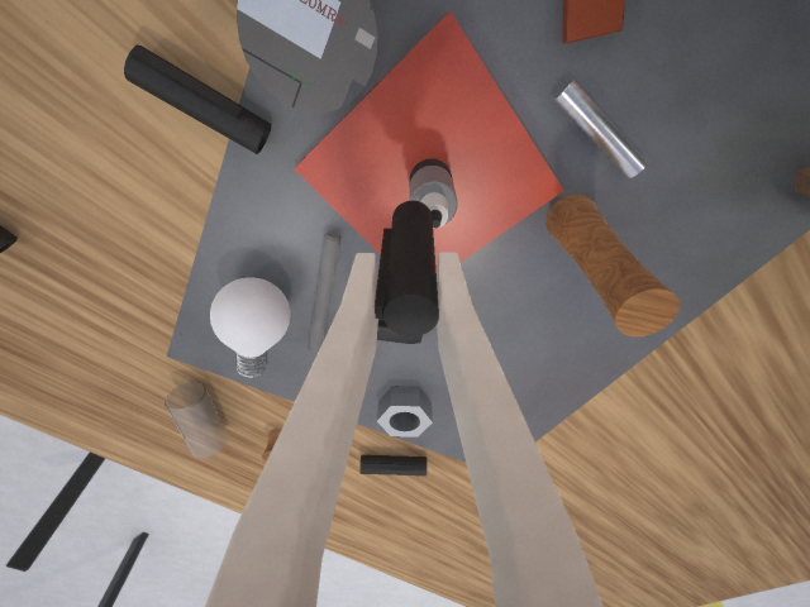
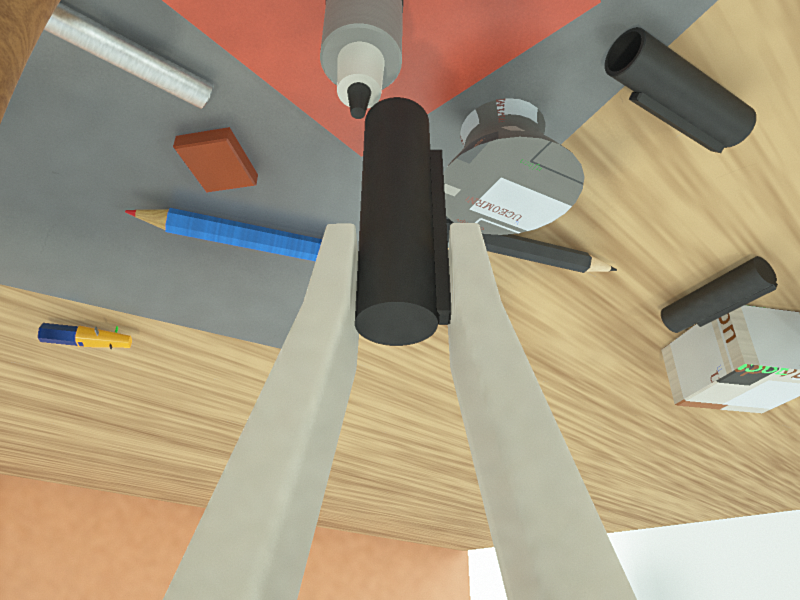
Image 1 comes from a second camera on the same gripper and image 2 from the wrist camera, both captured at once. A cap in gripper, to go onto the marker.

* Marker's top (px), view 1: (435, 224)
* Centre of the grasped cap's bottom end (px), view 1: (412, 218)
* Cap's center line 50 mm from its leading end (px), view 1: (411, 312)
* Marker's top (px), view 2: (357, 113)
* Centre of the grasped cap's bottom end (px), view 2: (396, 123)
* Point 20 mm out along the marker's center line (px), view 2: (353, 184)
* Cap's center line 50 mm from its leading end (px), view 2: (396, 317)
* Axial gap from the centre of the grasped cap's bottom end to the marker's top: 0.6 mm
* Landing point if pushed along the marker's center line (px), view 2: (397, 121)
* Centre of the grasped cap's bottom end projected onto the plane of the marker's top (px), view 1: (412, 218)
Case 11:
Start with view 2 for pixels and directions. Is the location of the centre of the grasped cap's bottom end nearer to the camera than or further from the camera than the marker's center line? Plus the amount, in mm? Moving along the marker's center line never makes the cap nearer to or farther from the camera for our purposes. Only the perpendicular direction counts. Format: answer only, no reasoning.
Further, 1.7 mm
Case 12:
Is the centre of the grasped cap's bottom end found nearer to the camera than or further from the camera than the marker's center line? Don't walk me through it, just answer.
Further
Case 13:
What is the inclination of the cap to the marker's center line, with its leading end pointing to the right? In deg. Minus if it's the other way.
0
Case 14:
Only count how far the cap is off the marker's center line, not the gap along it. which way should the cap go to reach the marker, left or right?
left
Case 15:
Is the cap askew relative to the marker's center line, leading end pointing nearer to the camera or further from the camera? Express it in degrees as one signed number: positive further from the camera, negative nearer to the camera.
4
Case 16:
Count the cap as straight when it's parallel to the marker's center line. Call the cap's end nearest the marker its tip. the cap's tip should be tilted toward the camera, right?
yes
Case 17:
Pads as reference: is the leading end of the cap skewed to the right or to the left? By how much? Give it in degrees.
0°
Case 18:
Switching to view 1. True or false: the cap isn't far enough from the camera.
True
